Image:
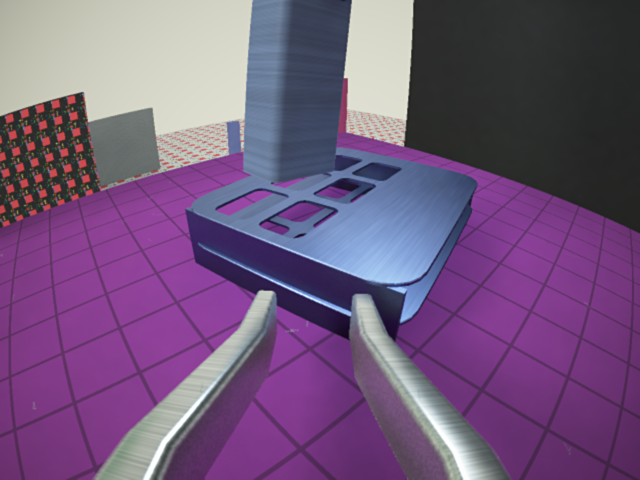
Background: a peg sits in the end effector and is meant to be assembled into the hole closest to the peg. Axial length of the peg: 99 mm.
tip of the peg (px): [289, 169]
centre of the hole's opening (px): [300, 217]
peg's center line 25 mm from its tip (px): [293, 114]
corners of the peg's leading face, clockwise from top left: [238, 169], [301, 158], [338, 170], [274, 184]
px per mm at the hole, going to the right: 2.0
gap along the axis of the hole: 27.1 mm
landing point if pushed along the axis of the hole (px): [291, 222]
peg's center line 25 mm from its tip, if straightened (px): [288, 114]

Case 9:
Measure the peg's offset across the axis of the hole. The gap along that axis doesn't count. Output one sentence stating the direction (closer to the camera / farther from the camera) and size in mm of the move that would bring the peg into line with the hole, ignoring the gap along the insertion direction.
Move it 6.1 mm farther from the camera.

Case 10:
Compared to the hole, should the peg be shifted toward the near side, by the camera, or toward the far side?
Toward the far side, 6.1 mm.

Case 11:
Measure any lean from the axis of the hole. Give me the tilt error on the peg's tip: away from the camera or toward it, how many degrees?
Toward the camera, 2°

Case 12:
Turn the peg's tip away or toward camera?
away

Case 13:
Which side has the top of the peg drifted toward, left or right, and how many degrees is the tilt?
Right, 5°

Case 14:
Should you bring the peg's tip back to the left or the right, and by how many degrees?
The right, 5°

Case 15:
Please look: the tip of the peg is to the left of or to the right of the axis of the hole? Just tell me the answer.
left

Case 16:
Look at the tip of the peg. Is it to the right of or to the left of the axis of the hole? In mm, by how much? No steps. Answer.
4.5 mm left

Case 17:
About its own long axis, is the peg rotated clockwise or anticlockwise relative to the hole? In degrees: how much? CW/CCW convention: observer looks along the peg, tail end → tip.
10° clockwise
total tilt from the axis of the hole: 5°
